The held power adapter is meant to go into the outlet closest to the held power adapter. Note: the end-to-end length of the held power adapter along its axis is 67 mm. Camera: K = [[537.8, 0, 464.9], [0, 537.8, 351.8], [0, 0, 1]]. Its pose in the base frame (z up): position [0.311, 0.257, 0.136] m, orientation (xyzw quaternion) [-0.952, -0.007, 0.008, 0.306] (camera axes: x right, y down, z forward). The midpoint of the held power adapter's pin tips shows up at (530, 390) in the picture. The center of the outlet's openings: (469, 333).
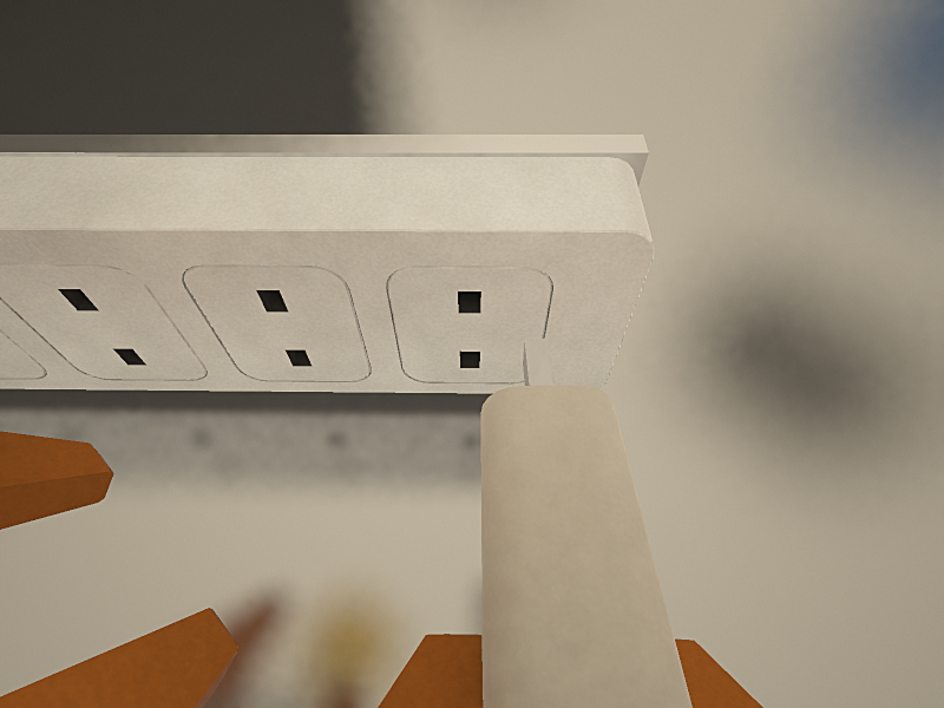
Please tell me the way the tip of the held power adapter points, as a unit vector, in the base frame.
[0.00, 0.97, -0.22]
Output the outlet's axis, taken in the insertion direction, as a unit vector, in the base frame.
[0.00, 1.00, 0.00]
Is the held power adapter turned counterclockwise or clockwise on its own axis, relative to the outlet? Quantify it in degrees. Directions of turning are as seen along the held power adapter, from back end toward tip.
Counterclockwise, 1°
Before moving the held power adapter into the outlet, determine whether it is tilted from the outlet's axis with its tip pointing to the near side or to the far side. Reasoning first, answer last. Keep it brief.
If it were straight, the held power adapter would be seen about 59° from end-on
It's seen about 46° from end-on
Its back end leans 59 - 46 = 13° to the near side, so its tip points to the far side
=> Far side
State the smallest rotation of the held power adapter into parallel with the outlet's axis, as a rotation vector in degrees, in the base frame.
[13, 0, 0]
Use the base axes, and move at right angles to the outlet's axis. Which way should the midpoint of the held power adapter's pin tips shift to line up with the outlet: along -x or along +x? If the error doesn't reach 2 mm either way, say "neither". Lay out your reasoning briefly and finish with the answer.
Move right ≈ -13.0 mm, along [1.00, 0.00, 0.05]
Move to the far side ≈ 6.2 mm, along [0.05, 0.00, -1.00]
x: -13.0 × 1.0 + 6.2 × 0.05 = -12.7 mm
=> -x
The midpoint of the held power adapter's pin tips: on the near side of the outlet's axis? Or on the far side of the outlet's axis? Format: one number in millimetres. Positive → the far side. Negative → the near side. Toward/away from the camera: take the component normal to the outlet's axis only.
-6.2
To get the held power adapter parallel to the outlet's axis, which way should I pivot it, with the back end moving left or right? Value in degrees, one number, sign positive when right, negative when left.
-1
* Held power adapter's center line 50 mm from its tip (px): (558, 657)
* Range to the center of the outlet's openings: 12.7 cm
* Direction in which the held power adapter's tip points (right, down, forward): [0.02, -0.66, 0.75]
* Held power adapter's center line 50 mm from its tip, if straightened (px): (548, 675)
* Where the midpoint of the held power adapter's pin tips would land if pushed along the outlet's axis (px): (526, 315)
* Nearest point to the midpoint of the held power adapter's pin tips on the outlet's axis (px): (468, 406)
